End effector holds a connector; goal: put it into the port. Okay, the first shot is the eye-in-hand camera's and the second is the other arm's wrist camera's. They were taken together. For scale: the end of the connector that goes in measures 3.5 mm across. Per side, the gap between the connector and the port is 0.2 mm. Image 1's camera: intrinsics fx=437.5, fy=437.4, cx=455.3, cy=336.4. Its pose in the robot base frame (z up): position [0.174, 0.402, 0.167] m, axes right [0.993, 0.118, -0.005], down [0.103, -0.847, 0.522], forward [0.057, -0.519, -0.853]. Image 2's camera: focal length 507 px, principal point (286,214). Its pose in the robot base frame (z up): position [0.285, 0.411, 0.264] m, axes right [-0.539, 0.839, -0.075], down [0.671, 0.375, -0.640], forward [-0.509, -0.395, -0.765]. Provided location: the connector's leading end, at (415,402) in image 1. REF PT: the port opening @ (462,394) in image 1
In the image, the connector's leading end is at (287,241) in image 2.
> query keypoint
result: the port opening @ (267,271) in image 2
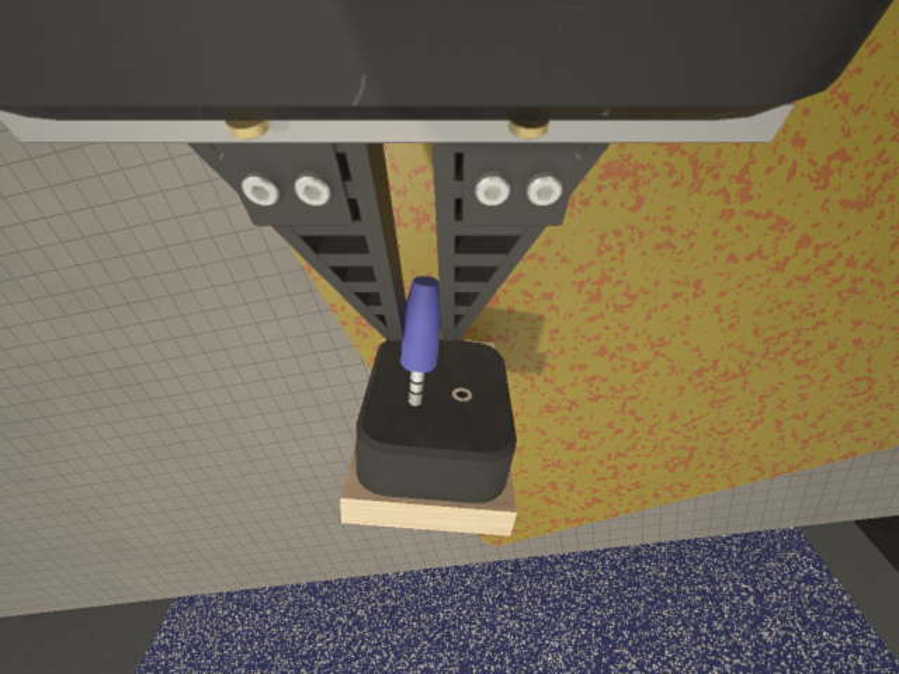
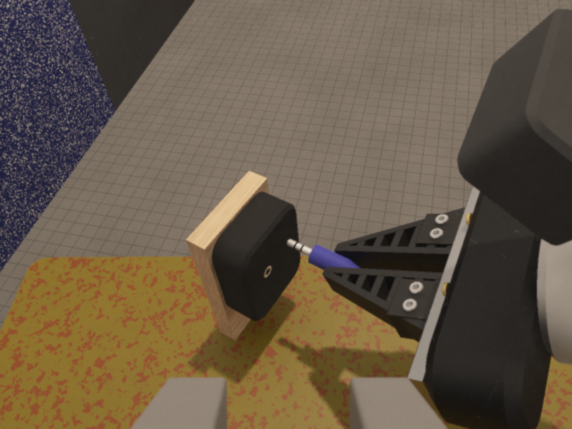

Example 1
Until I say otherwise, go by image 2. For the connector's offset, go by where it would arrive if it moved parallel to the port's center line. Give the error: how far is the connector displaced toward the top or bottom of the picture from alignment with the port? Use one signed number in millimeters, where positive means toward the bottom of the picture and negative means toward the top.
-16.9 mm

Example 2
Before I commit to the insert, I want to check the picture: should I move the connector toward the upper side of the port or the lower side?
Move it toward the lower side in the picture.

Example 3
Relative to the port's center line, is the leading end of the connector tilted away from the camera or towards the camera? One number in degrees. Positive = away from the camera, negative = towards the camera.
0

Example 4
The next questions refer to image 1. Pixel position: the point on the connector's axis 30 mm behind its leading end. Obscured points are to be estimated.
(423,308)

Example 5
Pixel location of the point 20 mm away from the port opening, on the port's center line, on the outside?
(470,339)

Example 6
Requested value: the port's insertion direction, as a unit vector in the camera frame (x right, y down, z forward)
[-0.12, 0.85, 0.52]

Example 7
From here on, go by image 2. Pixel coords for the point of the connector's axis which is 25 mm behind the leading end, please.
(334,263)

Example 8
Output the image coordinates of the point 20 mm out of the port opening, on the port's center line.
(303,289)

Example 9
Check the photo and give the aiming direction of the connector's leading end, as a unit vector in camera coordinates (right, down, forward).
[-0.84, -0.37, 0.40]

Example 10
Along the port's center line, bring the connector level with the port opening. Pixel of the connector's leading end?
(281,238)

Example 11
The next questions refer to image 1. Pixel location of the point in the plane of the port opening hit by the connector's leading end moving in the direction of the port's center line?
(414,412)
